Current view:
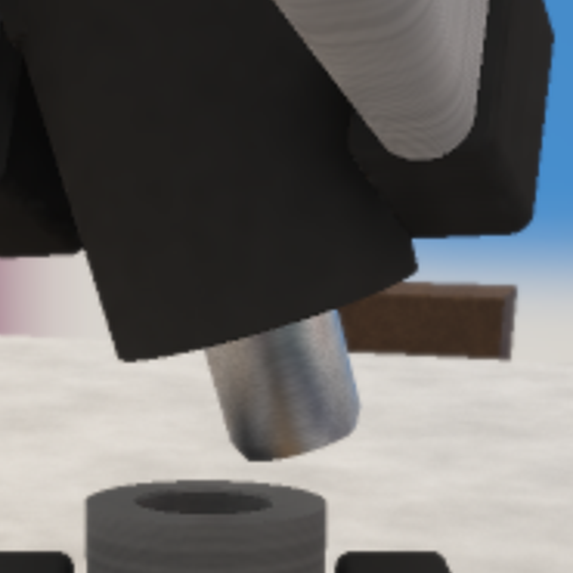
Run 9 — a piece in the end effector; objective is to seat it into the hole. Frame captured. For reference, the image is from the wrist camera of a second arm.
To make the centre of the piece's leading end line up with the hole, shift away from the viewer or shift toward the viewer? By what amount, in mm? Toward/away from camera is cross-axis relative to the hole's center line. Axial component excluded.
3.7 mm away

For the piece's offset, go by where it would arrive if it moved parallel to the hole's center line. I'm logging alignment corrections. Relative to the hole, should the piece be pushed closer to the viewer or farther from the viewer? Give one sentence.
It should be pushed farther from the viewer.

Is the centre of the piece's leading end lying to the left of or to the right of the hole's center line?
right

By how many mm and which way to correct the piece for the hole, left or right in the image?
8.8 mm left

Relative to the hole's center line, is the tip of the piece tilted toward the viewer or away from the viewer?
away

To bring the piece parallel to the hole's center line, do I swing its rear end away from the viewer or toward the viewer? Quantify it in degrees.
4° away

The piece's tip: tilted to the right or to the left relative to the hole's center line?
right
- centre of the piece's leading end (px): (300, 442)
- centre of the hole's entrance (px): (205, 500)
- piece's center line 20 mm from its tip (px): (241, 224)
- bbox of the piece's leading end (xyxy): [245, 423, 356, 461]
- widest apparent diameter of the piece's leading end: 114 px
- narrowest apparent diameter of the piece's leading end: 23 px
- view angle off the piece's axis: 78°
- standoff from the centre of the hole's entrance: 6.2 mm
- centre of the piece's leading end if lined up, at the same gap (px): (206, 435)
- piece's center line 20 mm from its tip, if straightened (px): (306, 214)
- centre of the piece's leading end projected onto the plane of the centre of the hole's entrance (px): (298, 508)
